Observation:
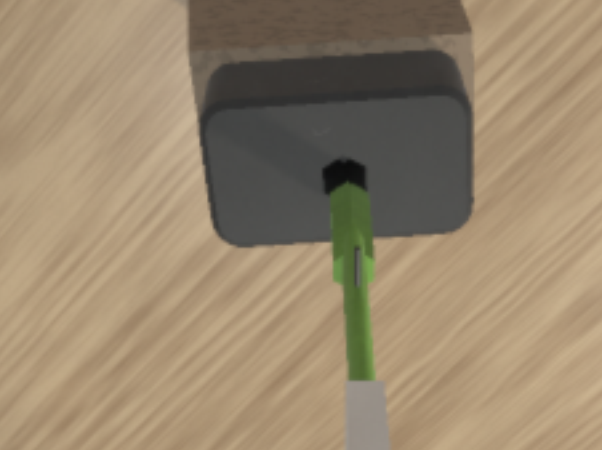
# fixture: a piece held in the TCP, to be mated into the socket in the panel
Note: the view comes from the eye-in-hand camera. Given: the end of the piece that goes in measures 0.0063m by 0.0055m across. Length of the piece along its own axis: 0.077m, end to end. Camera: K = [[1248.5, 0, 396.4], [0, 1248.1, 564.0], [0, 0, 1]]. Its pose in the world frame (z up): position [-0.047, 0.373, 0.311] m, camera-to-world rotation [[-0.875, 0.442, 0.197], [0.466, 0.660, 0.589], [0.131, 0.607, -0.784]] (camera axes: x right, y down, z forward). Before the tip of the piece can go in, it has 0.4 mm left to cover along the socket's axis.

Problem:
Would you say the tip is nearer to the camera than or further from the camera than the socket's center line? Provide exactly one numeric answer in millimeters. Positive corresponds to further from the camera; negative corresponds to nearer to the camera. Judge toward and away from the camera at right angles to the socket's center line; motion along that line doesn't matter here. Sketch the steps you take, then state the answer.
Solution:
Tip at [348, 191], socket at [344, 179]
Gap along the axis ≈ 0.4 mm
Pushed straight in, it lands at [348, 190]
Its miss has a component of 11.2 px further from the camera
Scale that way ≈ 6.79 px/mm
Offset = 11.2 / 6.79 = 1.6 mm
Answer: +1.6

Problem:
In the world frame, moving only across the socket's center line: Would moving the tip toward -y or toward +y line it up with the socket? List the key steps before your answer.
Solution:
Move to the right ≈ -0.4 mm, along [-0.90, 0.44, 0.08]
Move further from the camera ≈ -1.6 mm, along [0.44, 0.90, 0.00]
y: -0.4 × 0.44 + -1.6 × 0.9 = -1.6 mm
Answer: -y

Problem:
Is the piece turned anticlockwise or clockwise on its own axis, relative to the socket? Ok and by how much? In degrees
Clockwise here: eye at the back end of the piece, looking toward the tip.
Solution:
clockwise, 4 degrees

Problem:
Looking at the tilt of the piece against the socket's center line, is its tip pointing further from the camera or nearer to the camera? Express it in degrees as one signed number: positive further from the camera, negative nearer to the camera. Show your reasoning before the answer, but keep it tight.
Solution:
Tip at [348, 191]
50 mm back along its center line: [364, 419]
If it were straight, that would be at [359, 360]
The difference has a component of 61.4 px further from the camera
At about 7.63 px/mm, that's 61.4 / 7.63 = 8.0 mm
Its back end leans asin(8.0 / 50) = 9° that way, so its tip points nearer to the camera
Answer: -9

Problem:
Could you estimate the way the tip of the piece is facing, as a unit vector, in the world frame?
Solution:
[-0.14, -0.11, -0.98]

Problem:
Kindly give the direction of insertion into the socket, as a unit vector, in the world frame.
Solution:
[-0.07, 0.03, -1.00]

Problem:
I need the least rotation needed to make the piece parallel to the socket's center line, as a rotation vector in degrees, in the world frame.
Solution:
[8, -4, -1]
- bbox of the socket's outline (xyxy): [322, 156, 366, 202]
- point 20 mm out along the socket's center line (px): [348, 236]
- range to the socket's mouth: 18.7 cm
